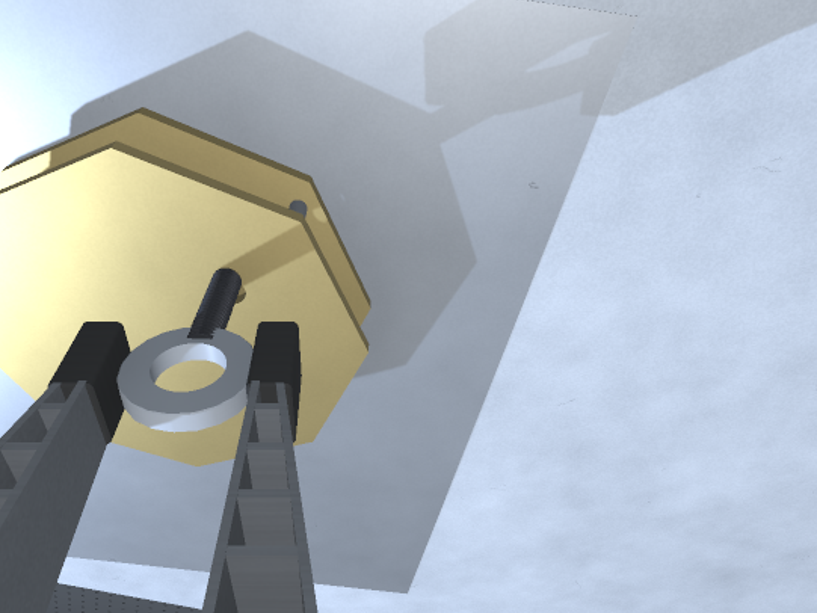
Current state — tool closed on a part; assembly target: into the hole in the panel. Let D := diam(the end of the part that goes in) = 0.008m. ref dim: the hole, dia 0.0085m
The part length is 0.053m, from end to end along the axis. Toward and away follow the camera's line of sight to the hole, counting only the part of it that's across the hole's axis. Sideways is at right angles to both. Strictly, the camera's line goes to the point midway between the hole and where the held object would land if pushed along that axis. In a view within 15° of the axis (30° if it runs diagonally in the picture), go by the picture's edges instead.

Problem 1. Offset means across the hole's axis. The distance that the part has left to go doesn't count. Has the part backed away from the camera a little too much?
No
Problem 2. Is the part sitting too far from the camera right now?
No
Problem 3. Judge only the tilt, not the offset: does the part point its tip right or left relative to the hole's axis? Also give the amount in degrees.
1° right
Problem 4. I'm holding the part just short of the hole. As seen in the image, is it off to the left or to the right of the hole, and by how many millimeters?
To the left, 1.7 mm
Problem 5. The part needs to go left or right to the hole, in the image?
Right
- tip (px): (227, 279)
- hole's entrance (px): (230, 291)
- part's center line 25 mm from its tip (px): (204, 337)
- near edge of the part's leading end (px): (231, 268)
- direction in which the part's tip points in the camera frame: [0.05, -0.62, 0.78]
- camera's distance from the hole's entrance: 16.8 cm
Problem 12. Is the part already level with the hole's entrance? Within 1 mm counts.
yes
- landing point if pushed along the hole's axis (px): (227, 279)
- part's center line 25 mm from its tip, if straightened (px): (205, 343)
